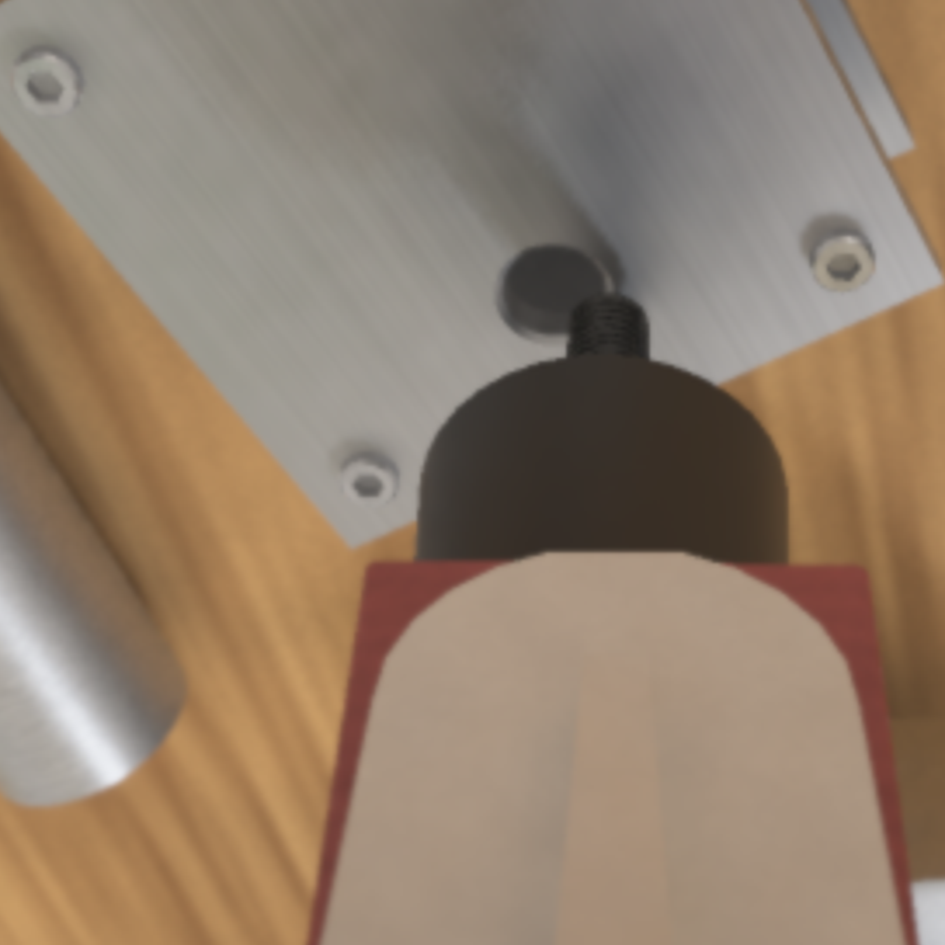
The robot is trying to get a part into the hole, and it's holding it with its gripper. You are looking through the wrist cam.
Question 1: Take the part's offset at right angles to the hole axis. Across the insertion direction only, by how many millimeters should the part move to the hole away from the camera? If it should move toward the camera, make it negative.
-1 mm
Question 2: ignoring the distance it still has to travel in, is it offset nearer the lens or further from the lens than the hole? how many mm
further from the lens, 1 mm
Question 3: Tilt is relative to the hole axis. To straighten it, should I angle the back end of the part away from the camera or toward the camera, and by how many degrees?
Toward the camera, 2 degrees
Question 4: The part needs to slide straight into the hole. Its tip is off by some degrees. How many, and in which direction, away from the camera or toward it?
2 degrees, toward the camera.
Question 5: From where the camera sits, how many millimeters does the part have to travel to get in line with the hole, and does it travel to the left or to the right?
4 mm, to the left
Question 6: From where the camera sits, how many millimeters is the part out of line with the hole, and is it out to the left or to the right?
4 mm, to the right
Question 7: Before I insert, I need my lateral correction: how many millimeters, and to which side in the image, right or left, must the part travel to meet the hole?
4 mm, left
